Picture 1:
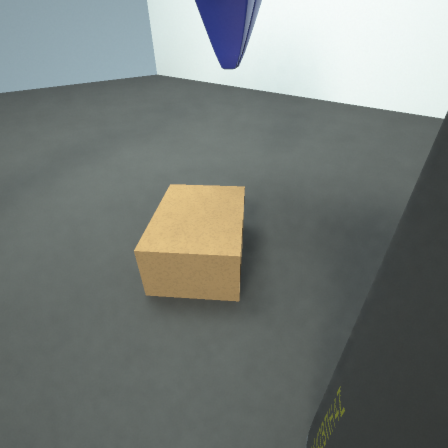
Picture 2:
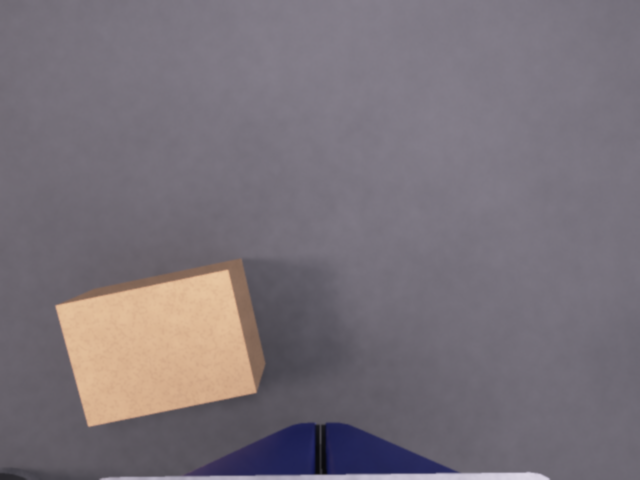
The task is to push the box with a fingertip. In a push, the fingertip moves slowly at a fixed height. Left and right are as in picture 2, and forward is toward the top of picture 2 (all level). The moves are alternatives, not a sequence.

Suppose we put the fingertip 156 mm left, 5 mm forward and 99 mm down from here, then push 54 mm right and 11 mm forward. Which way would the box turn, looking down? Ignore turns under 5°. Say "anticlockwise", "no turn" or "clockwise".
clockwise

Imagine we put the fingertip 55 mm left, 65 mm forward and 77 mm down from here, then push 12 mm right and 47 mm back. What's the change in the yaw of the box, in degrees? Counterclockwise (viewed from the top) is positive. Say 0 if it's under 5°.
-23

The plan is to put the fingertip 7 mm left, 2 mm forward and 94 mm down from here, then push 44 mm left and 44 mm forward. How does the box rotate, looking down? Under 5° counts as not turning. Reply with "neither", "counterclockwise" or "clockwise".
counterclockwise

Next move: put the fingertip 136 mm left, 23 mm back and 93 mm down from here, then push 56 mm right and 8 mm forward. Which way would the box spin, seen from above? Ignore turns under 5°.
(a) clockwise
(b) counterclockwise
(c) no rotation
b

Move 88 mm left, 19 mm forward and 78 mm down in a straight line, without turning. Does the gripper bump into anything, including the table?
Yes

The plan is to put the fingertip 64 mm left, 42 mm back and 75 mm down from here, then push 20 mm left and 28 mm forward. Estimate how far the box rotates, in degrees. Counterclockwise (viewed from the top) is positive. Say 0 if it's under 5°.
-26

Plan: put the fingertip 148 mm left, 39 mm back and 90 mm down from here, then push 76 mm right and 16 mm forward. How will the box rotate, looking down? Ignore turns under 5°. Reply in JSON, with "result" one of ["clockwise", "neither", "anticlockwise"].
{"result": "anticlockwise"}

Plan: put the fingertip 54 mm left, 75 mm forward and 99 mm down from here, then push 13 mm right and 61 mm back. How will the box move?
It slides, and turns clockwise by about 30° (seen from above).

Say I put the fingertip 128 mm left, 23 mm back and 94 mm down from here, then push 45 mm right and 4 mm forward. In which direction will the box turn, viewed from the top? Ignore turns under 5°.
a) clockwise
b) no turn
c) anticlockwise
c

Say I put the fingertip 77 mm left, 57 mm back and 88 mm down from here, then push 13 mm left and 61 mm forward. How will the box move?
It slides, and turns clockwise by about 45° (seen from above).
